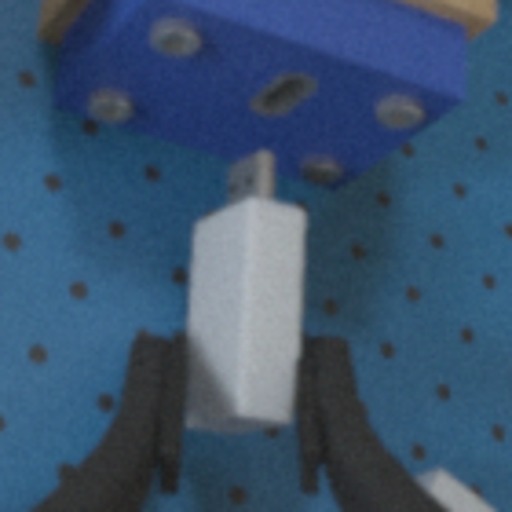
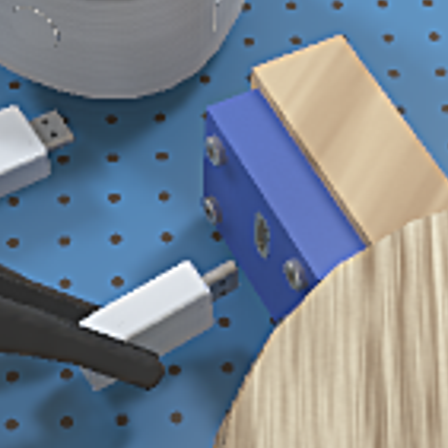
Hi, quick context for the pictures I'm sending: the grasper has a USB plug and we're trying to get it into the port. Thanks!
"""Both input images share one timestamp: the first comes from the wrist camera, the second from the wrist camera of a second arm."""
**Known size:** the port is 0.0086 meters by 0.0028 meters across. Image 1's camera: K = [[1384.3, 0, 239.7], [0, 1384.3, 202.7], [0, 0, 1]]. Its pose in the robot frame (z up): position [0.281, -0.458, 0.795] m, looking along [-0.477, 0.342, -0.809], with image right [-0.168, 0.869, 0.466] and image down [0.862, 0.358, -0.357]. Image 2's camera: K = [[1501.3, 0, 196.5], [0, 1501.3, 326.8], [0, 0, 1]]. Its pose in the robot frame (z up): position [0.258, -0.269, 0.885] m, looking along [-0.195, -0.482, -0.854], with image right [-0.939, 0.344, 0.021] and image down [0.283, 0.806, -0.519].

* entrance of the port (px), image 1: (282, 94)
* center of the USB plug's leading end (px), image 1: (252, 160)
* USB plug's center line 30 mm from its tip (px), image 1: (238, 410)
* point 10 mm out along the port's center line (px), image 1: (278, 171)
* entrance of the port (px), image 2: (261, 235)
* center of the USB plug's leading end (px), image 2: (235, 273)
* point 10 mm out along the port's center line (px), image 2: (210, 256)
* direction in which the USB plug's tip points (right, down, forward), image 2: [0.85, -0.49, 0.18]
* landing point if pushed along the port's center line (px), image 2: (260, 262)
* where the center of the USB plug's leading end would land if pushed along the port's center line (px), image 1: (254, 123)

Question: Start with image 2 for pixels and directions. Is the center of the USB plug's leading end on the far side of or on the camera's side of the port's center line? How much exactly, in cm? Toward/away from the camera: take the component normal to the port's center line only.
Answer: far side, 0.66 cm

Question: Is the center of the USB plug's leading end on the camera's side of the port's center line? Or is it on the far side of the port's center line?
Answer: far side

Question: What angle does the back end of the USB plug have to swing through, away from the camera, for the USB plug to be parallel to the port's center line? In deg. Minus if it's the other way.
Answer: -4

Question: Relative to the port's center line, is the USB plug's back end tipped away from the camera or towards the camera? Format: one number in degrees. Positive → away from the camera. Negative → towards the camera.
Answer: 4

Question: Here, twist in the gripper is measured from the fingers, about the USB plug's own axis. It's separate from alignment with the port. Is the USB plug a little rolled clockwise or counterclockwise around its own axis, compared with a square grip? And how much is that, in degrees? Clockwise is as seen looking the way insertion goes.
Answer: clockwise, 30°

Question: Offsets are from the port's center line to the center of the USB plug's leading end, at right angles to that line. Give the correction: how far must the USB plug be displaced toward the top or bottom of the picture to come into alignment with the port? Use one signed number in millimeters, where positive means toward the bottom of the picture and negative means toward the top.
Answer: -4.4 mm

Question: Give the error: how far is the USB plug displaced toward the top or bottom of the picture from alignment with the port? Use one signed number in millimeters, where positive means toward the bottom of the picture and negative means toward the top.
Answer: +4.4 mm

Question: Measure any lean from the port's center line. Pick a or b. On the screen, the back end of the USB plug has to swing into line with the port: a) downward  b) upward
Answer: b

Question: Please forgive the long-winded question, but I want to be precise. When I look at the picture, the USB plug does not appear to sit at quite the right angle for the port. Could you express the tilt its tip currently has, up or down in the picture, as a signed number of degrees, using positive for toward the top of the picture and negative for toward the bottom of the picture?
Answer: +7°
